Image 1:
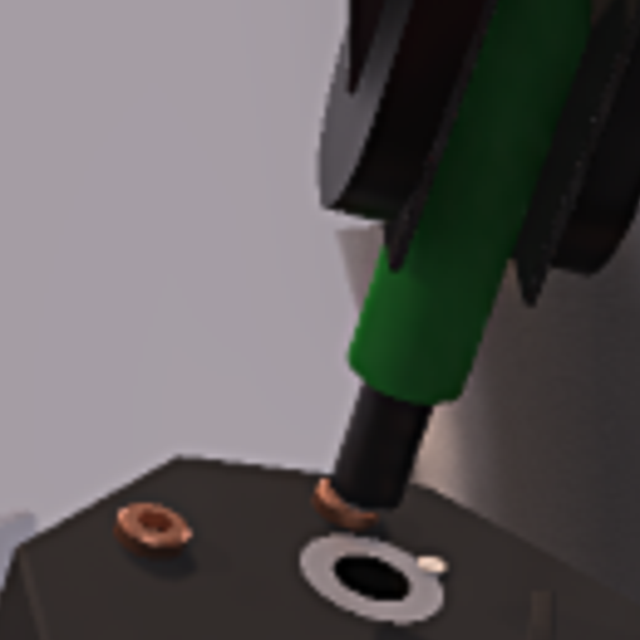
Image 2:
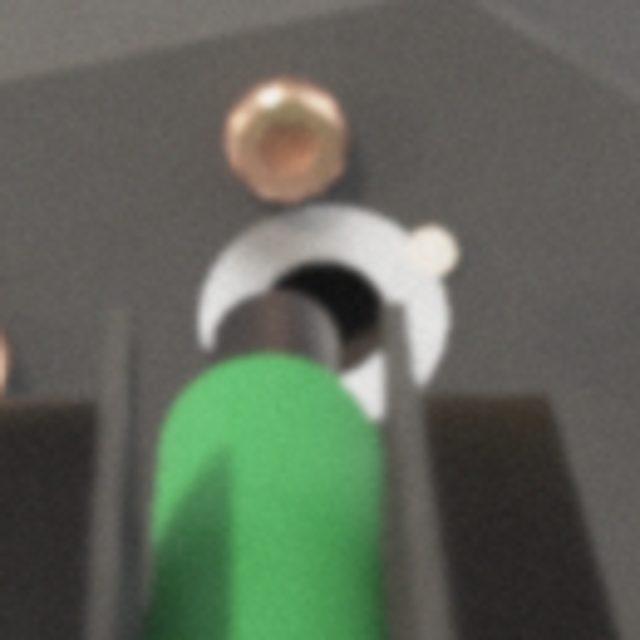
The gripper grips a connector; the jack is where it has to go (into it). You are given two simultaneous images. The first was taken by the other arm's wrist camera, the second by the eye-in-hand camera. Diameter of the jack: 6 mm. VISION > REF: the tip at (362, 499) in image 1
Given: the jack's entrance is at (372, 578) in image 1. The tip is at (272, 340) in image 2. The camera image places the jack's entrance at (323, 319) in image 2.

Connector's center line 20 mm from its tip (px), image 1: (442, 263)
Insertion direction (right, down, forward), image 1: [-0.35, 0.83, 0.43]
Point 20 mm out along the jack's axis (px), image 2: (339, 532)
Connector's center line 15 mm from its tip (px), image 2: (269, 503)
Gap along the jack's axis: 5.5 mm
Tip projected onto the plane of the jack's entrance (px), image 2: (270, 288)
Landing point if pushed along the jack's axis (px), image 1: (340, 560)
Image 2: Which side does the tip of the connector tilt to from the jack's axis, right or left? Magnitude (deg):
Right, 1 deg
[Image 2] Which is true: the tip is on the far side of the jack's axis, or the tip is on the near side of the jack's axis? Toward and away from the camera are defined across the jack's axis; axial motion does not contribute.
Near side
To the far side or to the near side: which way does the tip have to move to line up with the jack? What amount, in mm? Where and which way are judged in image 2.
Far side, 1.6 mm
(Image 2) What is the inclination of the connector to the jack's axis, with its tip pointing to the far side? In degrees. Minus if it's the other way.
0
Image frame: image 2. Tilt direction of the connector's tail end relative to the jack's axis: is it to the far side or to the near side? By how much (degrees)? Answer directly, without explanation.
0 deg
